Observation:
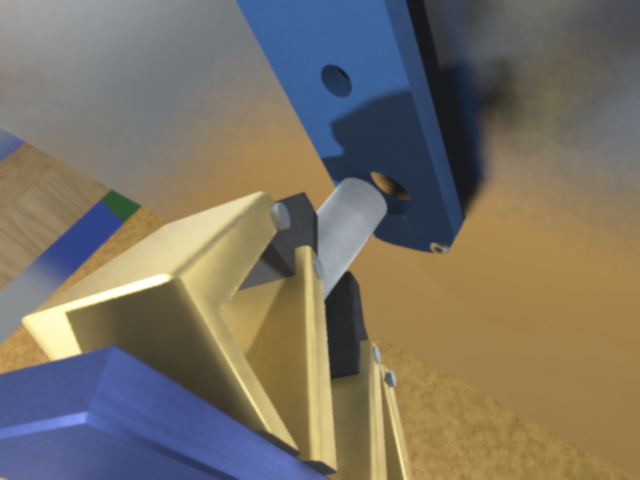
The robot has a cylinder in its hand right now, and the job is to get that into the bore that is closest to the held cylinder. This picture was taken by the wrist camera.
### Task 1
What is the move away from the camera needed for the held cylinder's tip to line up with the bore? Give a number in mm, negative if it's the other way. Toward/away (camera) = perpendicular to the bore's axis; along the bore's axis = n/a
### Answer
-4

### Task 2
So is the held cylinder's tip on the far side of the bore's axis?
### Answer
yes

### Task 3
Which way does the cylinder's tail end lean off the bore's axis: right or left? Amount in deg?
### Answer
1.3° left
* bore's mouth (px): (384, 194)
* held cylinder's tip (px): (364, 196)
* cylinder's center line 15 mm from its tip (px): (337, 232)
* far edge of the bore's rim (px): (375, 206)
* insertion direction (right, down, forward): [0.55, -0.74, 0.39]
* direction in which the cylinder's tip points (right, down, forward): [0.56, -0.72, 0.41]
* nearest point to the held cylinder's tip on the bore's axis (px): (381, 199)
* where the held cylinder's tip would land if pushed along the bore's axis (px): (367, 191)
